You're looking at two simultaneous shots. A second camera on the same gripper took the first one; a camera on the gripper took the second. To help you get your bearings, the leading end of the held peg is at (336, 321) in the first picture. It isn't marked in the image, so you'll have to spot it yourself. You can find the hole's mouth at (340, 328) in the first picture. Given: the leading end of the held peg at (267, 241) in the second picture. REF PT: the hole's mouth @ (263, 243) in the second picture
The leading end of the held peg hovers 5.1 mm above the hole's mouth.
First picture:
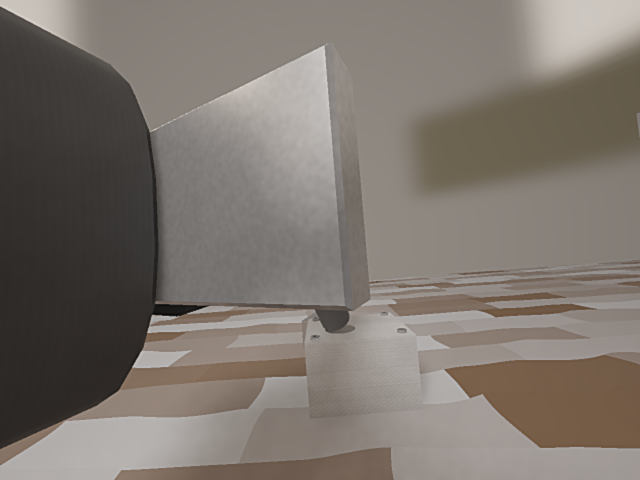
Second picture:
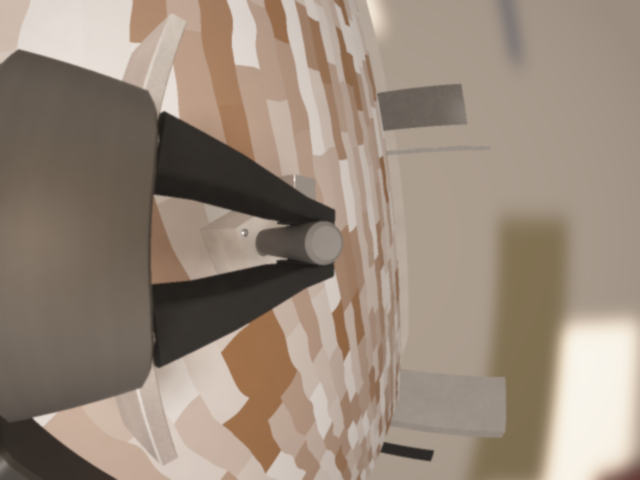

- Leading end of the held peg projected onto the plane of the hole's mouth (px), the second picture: (261, 241)
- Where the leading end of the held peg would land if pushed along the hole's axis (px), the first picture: (337, 329)
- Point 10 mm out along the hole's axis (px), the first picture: (338, 312)
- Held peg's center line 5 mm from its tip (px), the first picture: (333, 315)
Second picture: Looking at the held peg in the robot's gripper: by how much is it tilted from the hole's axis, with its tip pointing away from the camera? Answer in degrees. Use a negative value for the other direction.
34
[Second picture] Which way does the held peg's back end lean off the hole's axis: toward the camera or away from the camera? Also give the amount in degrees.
Toward, 34°
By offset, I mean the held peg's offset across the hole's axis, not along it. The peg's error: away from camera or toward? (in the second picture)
Toward the camera.
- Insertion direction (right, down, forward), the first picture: [0.08, 1.00, -0.05]
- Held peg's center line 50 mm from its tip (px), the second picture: (296, 242)
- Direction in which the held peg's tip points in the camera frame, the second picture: [-0.47, 0.00, 0.88]
